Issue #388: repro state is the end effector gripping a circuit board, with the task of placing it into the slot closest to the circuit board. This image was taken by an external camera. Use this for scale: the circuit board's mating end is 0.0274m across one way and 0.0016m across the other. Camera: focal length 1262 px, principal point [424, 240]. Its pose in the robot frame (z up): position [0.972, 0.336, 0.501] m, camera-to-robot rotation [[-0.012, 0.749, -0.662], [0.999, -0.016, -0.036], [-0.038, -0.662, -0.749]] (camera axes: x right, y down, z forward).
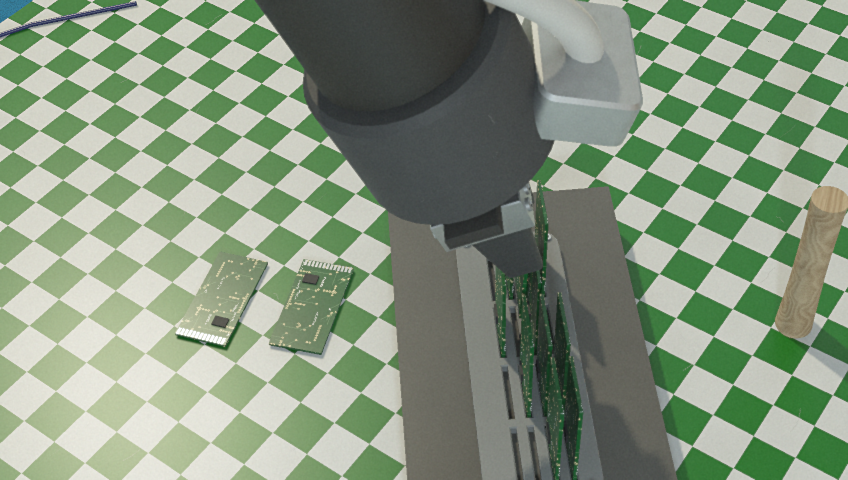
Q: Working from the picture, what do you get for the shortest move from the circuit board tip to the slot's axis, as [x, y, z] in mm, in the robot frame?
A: [0.0, 0.0, 0.0]
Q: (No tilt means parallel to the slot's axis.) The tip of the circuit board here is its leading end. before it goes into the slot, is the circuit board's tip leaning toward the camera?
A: no
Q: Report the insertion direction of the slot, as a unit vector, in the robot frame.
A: [0.00, 0.00, -1.00]
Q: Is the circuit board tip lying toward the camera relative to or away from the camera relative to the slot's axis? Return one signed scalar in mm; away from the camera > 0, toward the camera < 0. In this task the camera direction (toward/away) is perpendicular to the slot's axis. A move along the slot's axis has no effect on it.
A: 0.0
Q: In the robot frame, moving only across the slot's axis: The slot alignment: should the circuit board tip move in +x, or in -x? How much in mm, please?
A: 0.0 mm
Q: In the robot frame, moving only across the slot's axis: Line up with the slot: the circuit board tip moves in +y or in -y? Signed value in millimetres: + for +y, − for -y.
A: 0.0
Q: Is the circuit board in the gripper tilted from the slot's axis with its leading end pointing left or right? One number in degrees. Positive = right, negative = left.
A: -3
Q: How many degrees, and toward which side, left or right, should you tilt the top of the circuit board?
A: 3 degrees, left
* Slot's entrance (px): [516, 331]
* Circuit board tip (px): [517, 293]
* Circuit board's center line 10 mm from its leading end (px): [518, 280]
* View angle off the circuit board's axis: 35 degrees
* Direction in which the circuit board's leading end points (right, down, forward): [0.00, 0.60, 0.80]
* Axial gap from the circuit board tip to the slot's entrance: 27.7 mm
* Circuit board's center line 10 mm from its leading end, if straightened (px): [517, 279]
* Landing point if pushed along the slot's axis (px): [516, 330]
